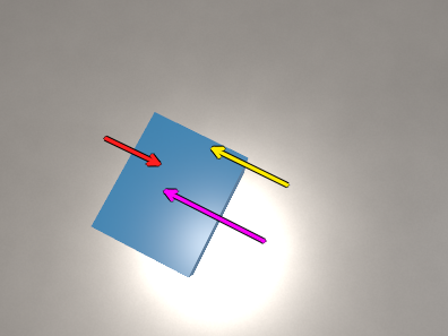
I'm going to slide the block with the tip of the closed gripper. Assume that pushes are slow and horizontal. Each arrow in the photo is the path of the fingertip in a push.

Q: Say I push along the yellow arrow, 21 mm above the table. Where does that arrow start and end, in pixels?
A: From (287, 184) to (213, 148)

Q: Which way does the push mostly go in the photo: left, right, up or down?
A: left

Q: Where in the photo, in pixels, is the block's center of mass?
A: (175, 197)

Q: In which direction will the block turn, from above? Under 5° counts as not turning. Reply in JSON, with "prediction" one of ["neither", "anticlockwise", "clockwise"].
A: {"prediction": "anticlockwise"}
